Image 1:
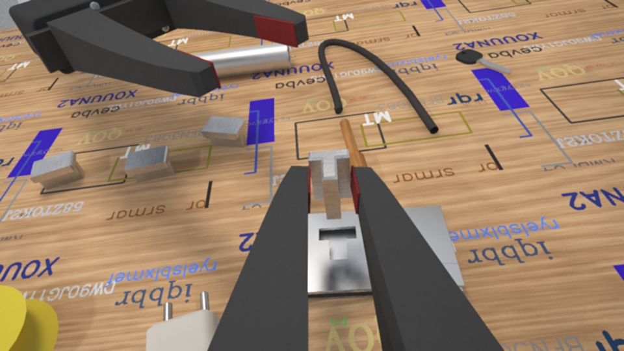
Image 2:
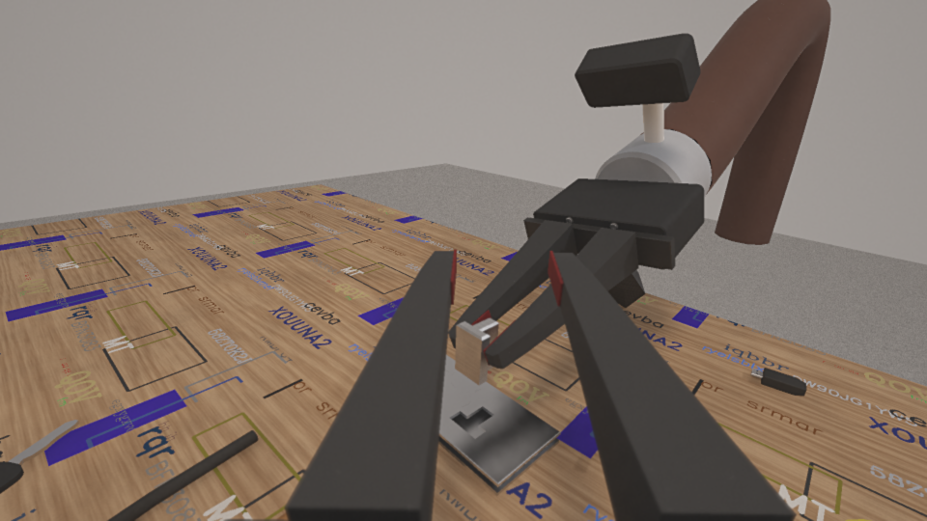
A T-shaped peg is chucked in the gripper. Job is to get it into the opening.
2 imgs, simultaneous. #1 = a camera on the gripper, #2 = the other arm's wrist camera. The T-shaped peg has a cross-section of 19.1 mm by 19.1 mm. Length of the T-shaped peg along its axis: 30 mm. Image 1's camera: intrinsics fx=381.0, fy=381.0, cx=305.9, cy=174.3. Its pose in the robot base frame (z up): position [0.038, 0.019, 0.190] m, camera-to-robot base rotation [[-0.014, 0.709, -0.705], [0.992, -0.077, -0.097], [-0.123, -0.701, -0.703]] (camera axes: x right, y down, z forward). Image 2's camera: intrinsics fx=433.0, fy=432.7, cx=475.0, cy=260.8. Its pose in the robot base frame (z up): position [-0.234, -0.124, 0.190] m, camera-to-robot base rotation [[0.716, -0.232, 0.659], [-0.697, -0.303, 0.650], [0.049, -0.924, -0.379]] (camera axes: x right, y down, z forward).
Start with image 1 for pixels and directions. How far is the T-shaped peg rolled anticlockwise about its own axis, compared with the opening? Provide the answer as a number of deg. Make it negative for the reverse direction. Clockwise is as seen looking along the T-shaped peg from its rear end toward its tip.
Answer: 0
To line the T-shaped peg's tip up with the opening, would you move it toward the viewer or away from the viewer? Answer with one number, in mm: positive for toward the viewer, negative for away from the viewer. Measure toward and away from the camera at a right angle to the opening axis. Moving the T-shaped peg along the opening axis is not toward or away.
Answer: -0.5
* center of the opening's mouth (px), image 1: (337, 242)
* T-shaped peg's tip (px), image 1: (333, 205)
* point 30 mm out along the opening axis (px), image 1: (334, 209)
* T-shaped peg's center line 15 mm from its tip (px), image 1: (331, 185)
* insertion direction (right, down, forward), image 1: [0.12, 0.70, 0.70]
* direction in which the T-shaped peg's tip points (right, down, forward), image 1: [0.12, 0.70, 0.70]
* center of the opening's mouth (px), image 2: (475, 418)
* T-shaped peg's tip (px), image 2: (479, 371)
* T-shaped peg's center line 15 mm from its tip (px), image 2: (480, 348)
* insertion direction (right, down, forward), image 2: [-0.05, 0.92, 0.38]
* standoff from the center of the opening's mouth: 33.4 mm
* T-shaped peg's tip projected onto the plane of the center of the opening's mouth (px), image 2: (476, 418)
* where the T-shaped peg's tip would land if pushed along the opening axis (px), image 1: (337, 243)
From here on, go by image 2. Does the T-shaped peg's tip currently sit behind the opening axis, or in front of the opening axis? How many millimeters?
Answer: 0.3 mm behind
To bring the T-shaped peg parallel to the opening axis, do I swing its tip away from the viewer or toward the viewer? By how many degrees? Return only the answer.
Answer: 0°
